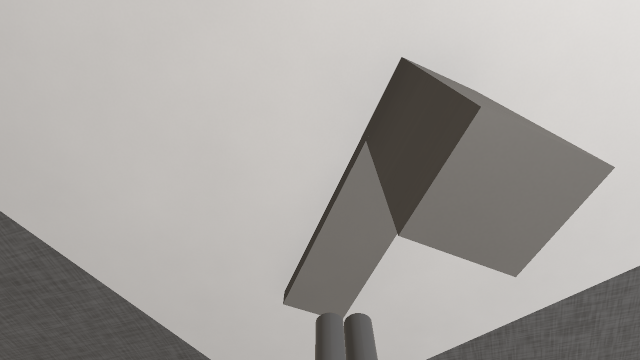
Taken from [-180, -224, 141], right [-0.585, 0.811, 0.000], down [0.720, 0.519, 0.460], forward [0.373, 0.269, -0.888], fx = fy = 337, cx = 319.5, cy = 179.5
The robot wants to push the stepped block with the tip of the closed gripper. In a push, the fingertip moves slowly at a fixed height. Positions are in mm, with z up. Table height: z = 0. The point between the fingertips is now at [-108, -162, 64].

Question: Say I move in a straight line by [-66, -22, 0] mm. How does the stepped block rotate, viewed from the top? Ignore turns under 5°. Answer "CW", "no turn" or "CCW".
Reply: CW

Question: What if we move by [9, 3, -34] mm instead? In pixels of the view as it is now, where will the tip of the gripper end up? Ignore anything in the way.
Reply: [331, 274]

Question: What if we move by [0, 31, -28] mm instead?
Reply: [395, 299]

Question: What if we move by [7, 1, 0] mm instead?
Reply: [333, 338]

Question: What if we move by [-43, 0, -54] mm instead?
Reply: [397, 162]

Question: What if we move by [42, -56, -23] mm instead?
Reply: [162, 278]

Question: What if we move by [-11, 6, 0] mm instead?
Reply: [378, 315]

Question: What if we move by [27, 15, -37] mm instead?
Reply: [328, 304]
